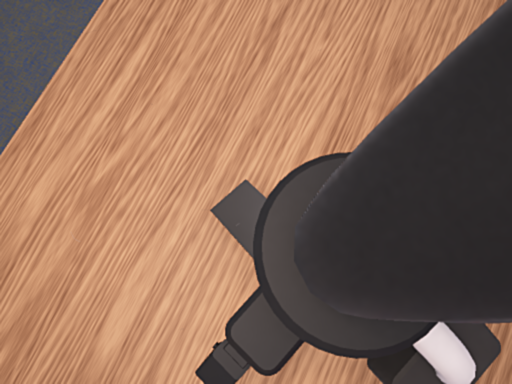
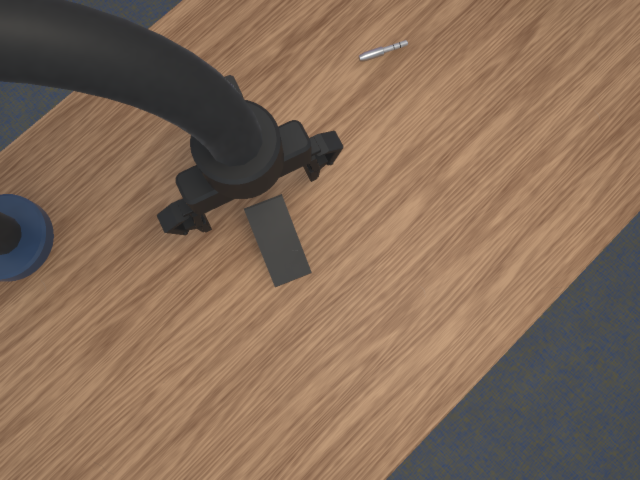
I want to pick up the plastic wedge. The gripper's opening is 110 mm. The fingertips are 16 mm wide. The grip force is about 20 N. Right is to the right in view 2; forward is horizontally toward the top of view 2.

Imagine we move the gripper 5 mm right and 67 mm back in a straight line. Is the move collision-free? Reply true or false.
true
